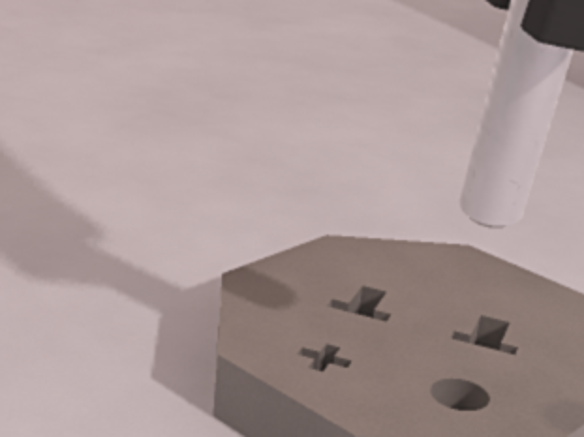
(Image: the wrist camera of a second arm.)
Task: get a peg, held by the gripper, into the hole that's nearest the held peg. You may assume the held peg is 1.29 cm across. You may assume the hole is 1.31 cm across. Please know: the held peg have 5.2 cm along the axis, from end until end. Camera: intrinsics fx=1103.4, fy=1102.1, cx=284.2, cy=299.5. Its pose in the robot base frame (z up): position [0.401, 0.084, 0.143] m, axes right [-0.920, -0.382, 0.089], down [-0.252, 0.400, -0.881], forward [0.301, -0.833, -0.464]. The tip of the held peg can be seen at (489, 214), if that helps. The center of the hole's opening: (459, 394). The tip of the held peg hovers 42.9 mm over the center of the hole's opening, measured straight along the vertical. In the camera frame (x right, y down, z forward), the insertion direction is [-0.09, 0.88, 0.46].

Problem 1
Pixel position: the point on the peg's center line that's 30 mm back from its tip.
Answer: (526, 80)

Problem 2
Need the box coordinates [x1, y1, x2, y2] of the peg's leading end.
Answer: [465, 200, 512, 228]

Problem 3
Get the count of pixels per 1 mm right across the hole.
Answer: 4.6

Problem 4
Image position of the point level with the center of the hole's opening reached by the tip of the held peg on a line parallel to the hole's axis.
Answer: (454, 394)

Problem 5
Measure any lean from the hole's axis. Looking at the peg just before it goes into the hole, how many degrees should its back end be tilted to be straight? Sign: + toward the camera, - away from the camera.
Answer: -11°

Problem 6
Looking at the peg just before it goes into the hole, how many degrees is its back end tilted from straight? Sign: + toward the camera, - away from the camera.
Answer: +11°

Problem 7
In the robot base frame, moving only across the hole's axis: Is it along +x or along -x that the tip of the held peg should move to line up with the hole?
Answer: -x

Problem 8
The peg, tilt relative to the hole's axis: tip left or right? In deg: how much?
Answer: Left, 4°

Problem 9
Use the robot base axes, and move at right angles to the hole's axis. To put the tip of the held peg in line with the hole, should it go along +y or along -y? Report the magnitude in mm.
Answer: -y, 0.5 mm

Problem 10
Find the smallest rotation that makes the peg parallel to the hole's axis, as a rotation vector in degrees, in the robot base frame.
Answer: [10, 6, 0]
